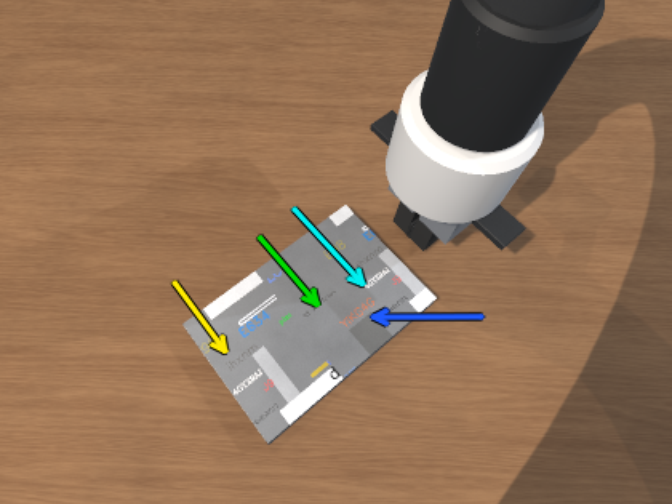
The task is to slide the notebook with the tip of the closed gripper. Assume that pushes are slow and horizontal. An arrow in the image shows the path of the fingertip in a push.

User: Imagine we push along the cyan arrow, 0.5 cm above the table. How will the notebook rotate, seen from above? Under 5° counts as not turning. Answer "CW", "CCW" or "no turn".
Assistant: CW
